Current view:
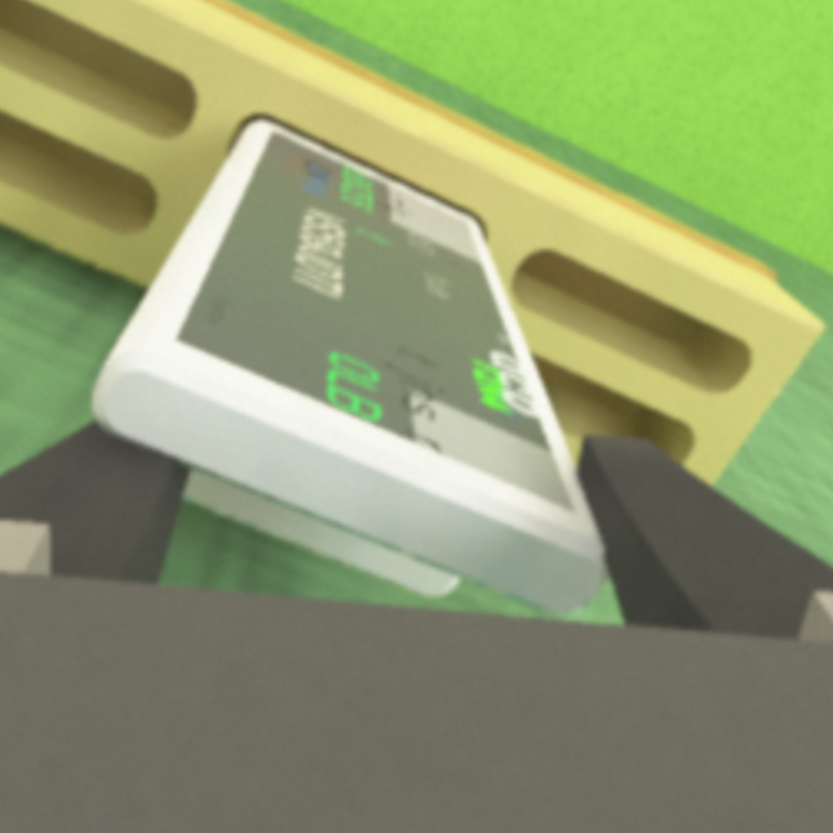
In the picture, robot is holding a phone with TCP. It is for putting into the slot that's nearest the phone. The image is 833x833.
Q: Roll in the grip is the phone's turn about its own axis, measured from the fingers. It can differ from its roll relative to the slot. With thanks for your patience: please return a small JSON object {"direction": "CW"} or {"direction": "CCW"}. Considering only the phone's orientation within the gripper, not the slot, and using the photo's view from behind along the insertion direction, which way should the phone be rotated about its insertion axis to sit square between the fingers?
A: {"direction": "CCW"}

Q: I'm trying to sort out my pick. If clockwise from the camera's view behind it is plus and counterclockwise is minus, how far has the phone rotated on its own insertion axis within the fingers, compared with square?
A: 20°
